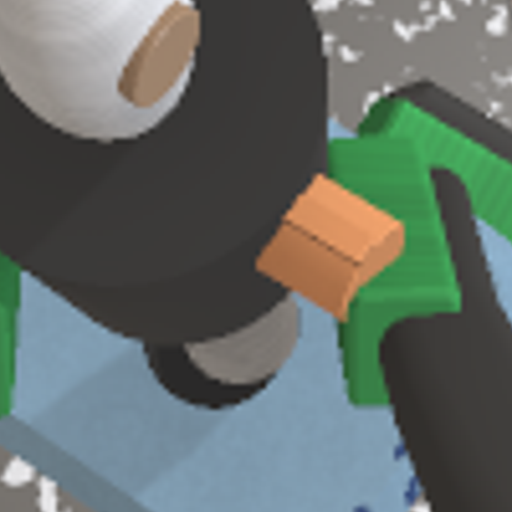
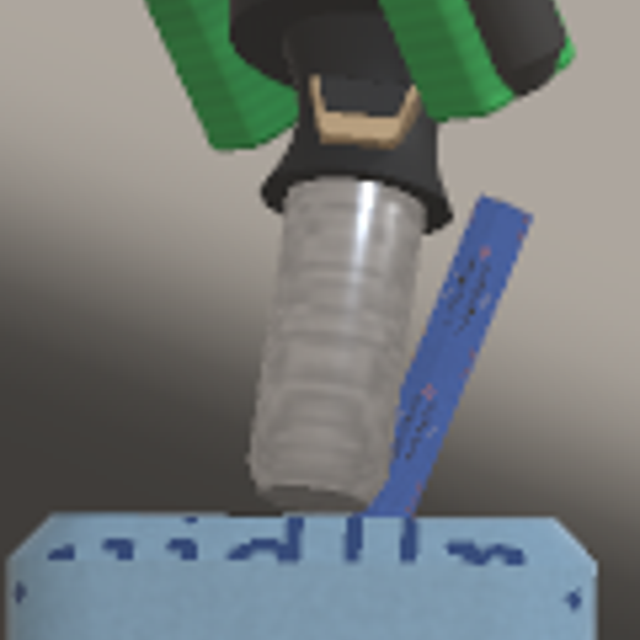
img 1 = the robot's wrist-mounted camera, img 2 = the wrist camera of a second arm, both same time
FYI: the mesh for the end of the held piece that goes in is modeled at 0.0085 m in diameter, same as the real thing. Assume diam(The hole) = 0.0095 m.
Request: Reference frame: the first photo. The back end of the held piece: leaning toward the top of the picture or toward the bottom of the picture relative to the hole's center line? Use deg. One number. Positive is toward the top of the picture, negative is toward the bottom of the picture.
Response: 13
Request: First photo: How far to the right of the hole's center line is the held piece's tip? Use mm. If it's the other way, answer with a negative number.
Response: 2.2
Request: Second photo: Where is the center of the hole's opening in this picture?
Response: (293, 516)
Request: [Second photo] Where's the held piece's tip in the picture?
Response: (313, 500)
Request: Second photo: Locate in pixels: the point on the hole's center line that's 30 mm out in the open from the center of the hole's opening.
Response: (300, 12)
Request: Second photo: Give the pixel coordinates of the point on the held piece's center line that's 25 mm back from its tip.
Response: (370, 105)
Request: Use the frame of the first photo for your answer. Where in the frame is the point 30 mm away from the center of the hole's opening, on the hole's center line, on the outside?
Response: (209, 306)
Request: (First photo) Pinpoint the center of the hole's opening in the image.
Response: (214, 336)
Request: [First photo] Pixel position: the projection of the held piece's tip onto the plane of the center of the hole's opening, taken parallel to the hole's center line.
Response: (244, 334)
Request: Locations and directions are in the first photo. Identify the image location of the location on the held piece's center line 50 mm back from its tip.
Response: (117, 77)
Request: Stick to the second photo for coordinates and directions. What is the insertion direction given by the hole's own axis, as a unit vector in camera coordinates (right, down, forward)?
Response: [-0.01, 0.99, 0.12]
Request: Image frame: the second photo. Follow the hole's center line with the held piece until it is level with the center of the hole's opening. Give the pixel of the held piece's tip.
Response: (313, 516)
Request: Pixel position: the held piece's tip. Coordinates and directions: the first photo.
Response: (244, 333)
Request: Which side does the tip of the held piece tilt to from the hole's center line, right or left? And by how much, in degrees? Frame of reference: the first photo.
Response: right, 8°
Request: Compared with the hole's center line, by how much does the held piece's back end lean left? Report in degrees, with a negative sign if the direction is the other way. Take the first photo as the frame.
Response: 8
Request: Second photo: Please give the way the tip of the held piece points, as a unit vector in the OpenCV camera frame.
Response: [-0.14, 0.98, -0.11]
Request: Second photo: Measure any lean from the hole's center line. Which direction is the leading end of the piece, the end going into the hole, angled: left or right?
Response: left
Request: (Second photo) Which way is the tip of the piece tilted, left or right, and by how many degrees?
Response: Left, 7 degrees
